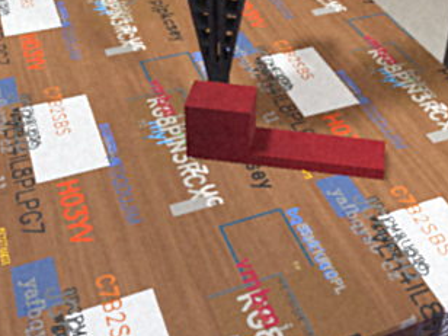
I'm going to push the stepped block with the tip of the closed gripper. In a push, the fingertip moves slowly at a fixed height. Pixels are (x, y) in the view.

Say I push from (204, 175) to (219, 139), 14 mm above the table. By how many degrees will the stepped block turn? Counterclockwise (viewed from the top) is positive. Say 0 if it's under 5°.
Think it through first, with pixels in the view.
In the view, it goes mostly up.
The center of mass is at (251, 131). Projected to the push's height, it's at (251, 136).
The push's line passes left of the center of mass.
Pushing up, left of the center of mass, turns it clockwise.
Answer: -9
